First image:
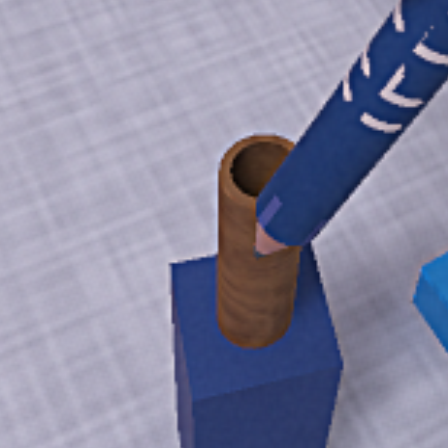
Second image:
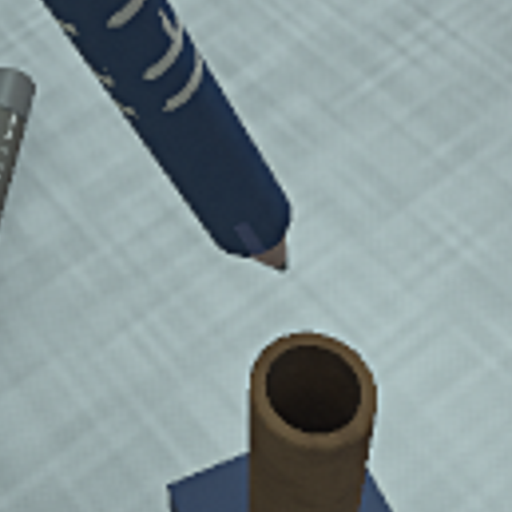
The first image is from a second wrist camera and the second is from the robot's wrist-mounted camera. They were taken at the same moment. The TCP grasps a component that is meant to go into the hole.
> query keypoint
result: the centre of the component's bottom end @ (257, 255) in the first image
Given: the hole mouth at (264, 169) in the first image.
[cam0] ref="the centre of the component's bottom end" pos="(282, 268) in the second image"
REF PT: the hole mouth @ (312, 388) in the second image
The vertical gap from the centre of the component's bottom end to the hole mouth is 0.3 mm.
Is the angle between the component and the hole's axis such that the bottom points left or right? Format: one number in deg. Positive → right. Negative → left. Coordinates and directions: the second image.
18
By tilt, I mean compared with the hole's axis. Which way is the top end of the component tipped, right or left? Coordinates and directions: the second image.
It's tipped left.
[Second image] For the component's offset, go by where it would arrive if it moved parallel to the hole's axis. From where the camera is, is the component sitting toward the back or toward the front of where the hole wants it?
back
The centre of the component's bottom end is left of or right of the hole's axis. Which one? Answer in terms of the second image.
left
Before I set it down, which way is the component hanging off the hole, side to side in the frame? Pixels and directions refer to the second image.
Left
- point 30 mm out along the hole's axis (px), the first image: (272, 58)
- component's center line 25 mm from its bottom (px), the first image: (317, 177)
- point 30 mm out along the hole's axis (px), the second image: (323, 266)
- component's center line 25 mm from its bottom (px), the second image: (220, 174)
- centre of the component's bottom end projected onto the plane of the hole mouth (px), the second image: (282, 269)
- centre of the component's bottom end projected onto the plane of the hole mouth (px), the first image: (257, 256)
